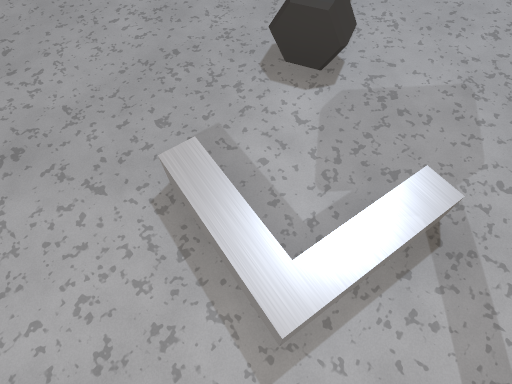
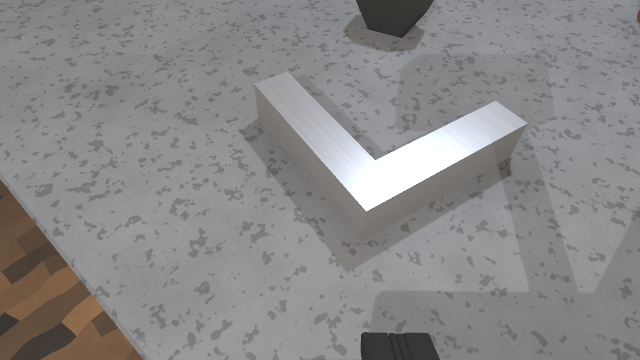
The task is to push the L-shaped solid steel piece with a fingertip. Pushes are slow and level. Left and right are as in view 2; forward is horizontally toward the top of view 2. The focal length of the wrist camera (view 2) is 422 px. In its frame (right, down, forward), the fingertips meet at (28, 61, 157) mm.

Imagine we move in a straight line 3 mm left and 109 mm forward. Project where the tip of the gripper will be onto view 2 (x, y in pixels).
(366, 138)

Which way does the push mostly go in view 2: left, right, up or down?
up

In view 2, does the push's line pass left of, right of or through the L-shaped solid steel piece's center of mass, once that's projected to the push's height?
Left of it

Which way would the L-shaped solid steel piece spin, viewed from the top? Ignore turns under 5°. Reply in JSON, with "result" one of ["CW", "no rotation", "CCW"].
{"result": "CW"}
